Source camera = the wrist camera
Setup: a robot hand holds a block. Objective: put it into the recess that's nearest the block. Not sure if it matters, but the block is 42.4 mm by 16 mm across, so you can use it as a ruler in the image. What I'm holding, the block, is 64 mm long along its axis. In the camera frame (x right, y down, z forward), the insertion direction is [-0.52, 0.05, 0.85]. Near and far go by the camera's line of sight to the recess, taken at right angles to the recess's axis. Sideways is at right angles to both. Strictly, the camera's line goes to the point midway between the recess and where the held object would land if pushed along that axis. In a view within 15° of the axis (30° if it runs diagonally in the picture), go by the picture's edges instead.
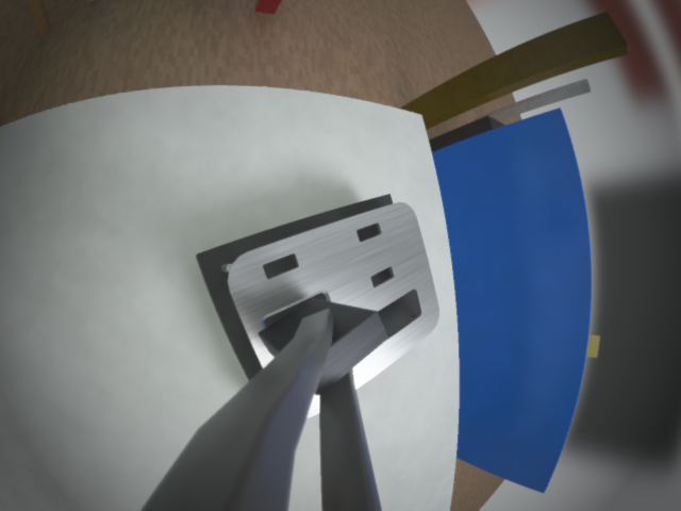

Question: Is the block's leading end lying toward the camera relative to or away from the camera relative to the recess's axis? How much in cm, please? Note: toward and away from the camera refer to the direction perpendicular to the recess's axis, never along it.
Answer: toward, 0.52 cm
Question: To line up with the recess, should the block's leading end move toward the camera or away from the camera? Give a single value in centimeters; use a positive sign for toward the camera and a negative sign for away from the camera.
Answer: -0.52
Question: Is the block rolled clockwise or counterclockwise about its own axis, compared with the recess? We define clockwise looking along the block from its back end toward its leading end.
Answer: counterclockwise
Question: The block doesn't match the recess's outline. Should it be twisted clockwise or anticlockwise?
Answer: clockwise
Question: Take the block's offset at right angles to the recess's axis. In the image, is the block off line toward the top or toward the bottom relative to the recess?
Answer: Toward the bottom
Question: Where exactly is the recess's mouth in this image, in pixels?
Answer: (300, 318)
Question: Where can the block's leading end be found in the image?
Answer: (291, 325)
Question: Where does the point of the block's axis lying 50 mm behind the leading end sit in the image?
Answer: (332, 345)
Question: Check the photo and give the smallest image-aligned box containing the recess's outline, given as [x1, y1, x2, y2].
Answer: [263, 291, 333, 346]
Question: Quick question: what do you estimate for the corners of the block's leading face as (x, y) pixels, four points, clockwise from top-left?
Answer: (258, 333), (313, 298), (323, 317), (270, 353)
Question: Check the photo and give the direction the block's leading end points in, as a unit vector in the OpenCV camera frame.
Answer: [-0.52, 0.05, 0.85]
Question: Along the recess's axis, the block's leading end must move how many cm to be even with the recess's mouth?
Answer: 0.39 cm
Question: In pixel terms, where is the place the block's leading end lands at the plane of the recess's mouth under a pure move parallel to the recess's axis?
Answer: (289, 324)
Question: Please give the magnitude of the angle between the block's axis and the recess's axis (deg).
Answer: 0 deg
